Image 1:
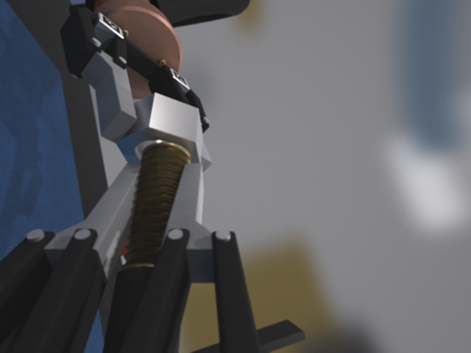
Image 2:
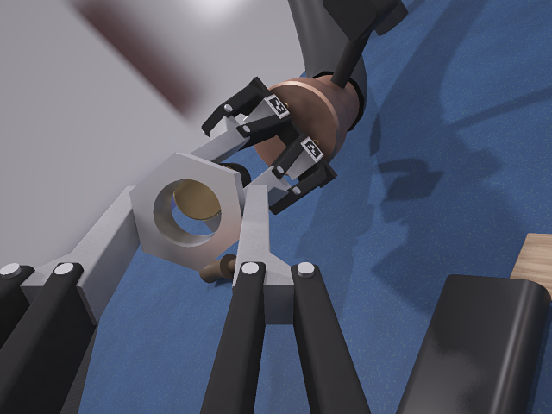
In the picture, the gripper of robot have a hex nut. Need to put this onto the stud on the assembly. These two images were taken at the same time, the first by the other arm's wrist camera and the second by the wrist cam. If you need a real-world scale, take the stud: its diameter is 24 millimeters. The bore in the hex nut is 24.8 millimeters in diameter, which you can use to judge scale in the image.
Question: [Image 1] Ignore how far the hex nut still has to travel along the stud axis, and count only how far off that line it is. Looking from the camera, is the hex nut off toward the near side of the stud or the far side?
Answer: Far side

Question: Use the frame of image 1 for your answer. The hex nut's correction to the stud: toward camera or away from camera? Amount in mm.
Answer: Toward camera, 4.1 mm.

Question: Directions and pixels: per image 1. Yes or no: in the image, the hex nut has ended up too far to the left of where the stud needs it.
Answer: Yes

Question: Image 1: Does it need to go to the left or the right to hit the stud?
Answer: right

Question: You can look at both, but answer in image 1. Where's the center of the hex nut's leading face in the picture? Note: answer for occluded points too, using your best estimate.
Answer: [160, 154]

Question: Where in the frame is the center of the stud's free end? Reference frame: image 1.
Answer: [167, 154]

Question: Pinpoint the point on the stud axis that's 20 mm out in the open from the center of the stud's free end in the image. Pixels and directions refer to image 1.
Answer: [171, 122]

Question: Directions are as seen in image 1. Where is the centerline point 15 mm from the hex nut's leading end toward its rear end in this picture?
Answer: [163, 130]

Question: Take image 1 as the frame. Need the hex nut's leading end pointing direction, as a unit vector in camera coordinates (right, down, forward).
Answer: [0.00, 0.88, -0.48]

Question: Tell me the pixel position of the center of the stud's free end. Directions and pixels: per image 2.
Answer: [199, 193]

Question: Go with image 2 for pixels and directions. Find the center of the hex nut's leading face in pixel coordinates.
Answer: [200, 206]

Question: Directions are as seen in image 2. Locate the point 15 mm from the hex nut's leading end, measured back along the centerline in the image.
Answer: [191, 211]

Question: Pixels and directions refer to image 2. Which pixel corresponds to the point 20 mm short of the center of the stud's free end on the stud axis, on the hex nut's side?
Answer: [187, 198]

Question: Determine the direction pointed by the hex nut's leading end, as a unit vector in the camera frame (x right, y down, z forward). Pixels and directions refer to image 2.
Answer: [0.01, -0.12, 0.99]

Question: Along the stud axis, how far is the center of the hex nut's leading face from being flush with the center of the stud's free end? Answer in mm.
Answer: 2.0 mm

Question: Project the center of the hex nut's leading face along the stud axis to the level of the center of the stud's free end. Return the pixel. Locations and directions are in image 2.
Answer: [201, 205]

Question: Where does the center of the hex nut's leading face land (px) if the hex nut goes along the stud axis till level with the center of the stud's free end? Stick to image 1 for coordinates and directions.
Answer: [159, 158]
